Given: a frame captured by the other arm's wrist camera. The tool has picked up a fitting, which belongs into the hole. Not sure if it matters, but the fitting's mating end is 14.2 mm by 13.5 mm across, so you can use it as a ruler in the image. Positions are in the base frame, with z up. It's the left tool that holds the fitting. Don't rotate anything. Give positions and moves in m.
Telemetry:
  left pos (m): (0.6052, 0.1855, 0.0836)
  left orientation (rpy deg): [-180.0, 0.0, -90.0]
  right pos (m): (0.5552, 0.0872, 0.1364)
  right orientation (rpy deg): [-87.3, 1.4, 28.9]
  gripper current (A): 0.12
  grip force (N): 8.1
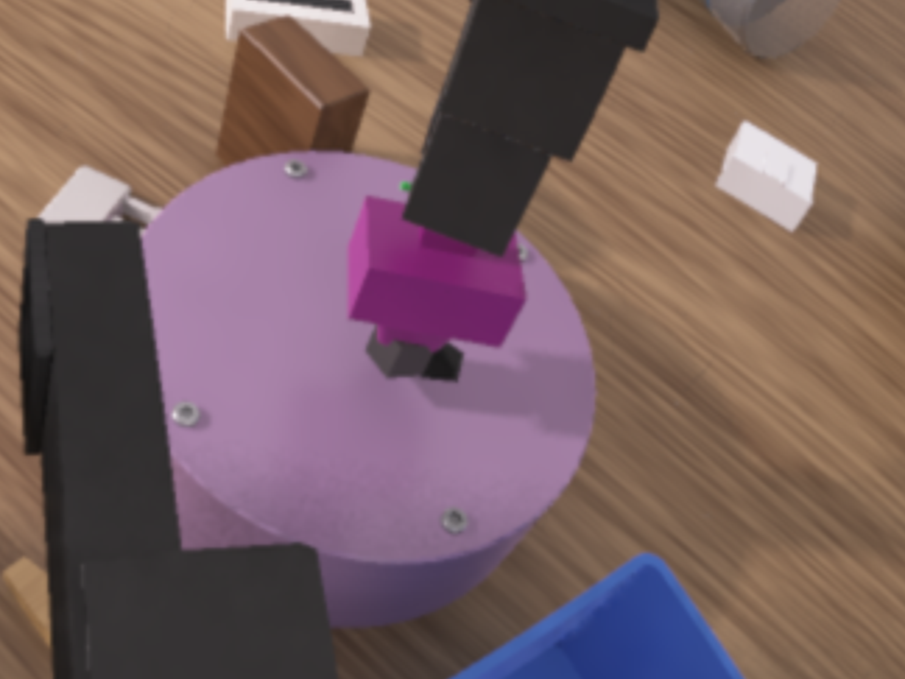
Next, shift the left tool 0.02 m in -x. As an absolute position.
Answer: (0.5852, 0.1855, 0.0836)
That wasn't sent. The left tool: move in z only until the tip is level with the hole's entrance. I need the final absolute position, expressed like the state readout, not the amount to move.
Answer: (0.6052, 0.1855, 0.0771)
